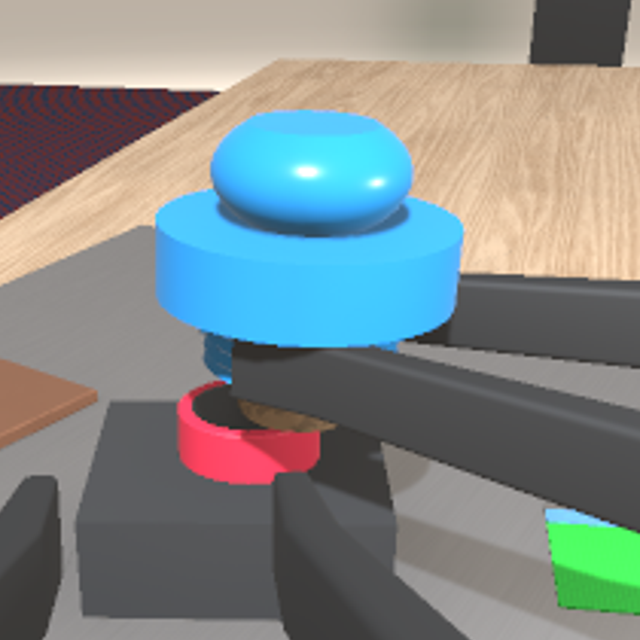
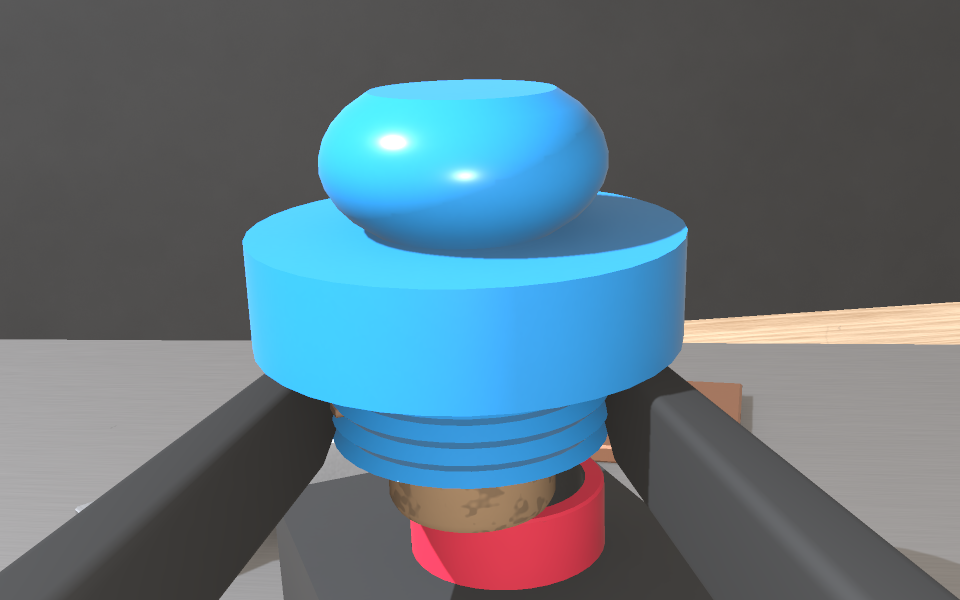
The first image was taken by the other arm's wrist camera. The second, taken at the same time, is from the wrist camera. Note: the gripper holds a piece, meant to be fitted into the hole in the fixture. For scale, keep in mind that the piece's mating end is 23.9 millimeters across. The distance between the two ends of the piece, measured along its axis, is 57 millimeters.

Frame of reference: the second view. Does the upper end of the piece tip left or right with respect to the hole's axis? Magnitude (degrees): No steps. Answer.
right, 1 deg
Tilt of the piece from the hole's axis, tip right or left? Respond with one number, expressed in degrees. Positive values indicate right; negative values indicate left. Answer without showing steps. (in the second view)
-1
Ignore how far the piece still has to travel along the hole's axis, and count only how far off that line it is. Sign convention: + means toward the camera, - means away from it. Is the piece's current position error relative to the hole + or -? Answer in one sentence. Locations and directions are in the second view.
The error is +.
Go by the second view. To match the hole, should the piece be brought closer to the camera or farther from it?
Farther
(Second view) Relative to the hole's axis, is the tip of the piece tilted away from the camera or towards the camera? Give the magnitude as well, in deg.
away, 2 deg
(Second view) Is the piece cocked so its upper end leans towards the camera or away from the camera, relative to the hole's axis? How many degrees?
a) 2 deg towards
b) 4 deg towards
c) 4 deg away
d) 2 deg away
a
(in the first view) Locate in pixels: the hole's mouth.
(249, 405)
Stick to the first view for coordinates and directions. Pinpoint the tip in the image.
(296, 408)
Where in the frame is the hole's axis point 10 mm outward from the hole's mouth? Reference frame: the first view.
(249, 361)
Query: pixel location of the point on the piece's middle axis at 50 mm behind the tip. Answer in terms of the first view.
(311, 163)
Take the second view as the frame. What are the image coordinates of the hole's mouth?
(505, 476)
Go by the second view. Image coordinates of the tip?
(472, 492)
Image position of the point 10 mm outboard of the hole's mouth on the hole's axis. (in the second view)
(503, 416)
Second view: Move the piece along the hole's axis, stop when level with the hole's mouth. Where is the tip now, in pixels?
(473, 513)
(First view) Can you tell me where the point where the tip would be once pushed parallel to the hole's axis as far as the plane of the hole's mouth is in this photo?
(295, 423)
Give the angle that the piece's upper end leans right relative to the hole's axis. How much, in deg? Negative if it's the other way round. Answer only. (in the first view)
+2
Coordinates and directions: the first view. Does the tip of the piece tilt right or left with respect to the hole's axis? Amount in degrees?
left, 2 deg
